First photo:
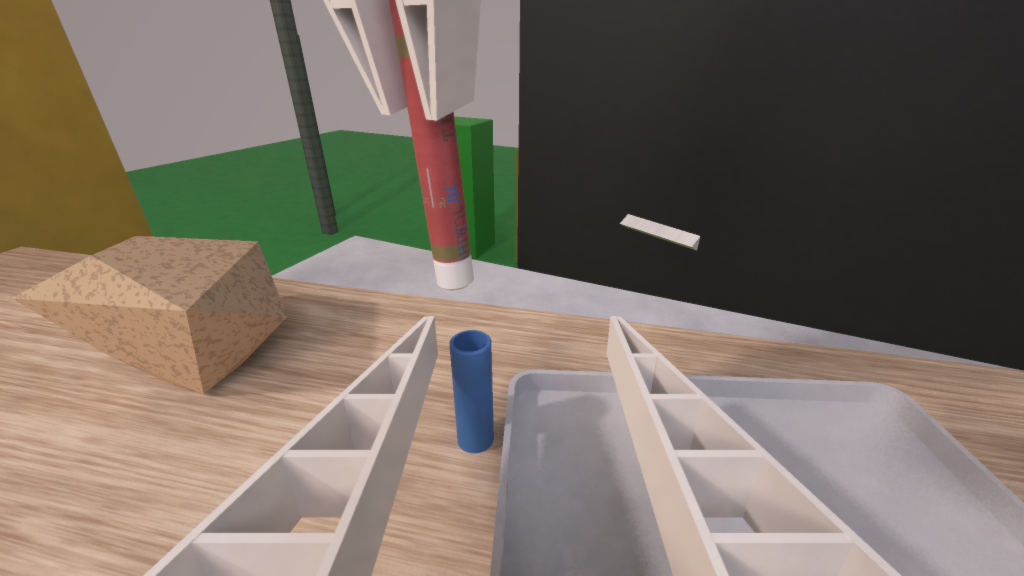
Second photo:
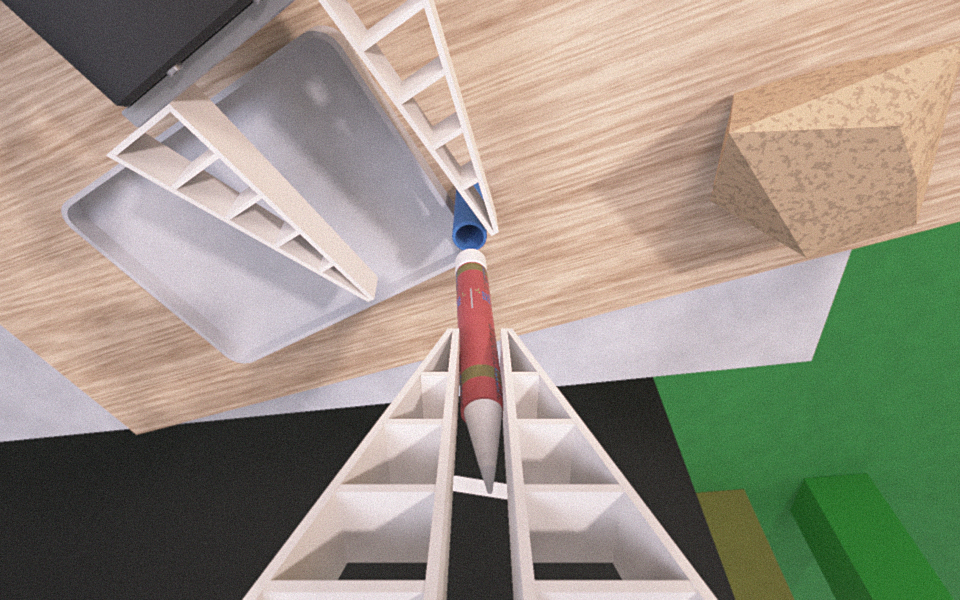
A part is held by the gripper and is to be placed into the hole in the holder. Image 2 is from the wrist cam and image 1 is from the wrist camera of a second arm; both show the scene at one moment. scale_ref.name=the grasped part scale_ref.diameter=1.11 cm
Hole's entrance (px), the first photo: x=470, y=341
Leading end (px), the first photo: x=456, y=283
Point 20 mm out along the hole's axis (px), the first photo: x=467, y=289
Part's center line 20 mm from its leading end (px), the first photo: x=446, y=219
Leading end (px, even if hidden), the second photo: x=470, y=260
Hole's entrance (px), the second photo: x=469, y=237
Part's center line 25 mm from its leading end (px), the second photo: x=473, y=301
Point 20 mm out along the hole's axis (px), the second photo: x=468, y=264
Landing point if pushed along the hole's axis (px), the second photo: x=471, y=227
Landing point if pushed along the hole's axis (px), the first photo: x=460, y=346

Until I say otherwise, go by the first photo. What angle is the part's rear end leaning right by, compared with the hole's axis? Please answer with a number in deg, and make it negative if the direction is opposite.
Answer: -4

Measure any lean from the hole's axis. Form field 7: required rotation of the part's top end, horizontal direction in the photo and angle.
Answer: Right, 4°

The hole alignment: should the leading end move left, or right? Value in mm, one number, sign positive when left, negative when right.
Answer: -3

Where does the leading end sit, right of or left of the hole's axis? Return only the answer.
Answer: Left

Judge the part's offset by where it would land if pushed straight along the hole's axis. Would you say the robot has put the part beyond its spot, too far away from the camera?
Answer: No

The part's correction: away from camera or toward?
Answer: Away from the camera.

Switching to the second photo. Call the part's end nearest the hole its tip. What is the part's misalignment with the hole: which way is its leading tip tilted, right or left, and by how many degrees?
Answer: Left, 3 degrees

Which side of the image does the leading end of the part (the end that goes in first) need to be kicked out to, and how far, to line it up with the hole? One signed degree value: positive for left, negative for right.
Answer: -3°
